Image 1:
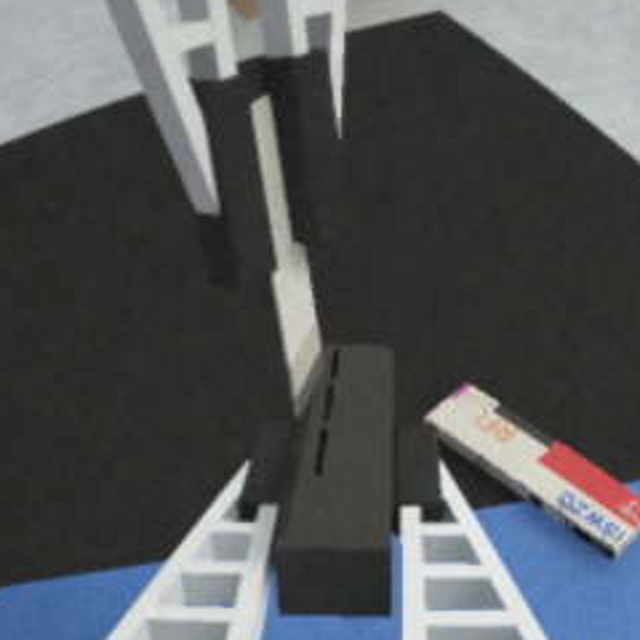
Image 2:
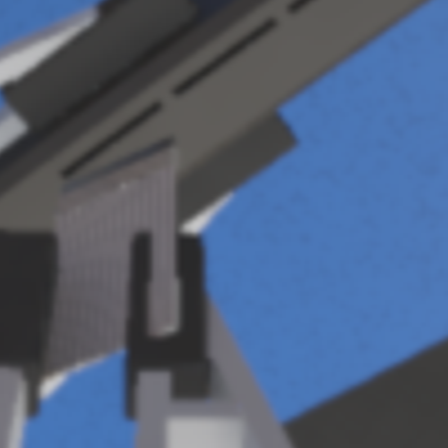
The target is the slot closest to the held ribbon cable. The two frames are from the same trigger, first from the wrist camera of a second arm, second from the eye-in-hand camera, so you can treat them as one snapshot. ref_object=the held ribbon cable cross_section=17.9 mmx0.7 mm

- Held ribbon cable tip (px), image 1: (310, 390)
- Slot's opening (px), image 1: (321, 449)
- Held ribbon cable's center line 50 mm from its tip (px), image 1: (265, 117)
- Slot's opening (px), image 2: (111, 140)
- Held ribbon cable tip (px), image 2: (118, 162)
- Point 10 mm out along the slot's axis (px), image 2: (119, 167)
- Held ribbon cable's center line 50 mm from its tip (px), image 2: (102, 343)
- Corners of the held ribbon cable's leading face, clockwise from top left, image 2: (61, 185), (173, 135), (175, 139), (64, 189)
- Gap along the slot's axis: 11.6 mm
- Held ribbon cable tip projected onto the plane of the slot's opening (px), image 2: (108, 130)
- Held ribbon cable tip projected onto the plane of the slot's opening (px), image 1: (312, 447)
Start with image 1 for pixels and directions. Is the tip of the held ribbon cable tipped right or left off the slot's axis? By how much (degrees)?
Right, 7 degrees
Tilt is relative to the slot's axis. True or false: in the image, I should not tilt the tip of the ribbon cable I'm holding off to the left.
False
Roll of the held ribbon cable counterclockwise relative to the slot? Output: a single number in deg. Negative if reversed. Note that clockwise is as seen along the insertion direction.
-10
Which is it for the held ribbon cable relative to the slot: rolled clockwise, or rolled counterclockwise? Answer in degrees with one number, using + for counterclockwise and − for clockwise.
-10
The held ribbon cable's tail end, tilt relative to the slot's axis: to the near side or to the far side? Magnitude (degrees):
Near side, 7 degrees
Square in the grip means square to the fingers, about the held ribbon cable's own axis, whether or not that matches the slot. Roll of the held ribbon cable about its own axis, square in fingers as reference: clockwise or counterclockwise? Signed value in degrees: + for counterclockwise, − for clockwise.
27
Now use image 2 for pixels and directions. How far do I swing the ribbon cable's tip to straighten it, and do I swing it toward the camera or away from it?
3°, toward the camera
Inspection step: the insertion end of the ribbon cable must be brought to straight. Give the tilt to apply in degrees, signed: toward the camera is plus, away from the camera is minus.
3°
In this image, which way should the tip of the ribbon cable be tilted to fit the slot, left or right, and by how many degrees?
Left, 9 degrees
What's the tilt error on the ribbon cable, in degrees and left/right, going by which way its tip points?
9° right
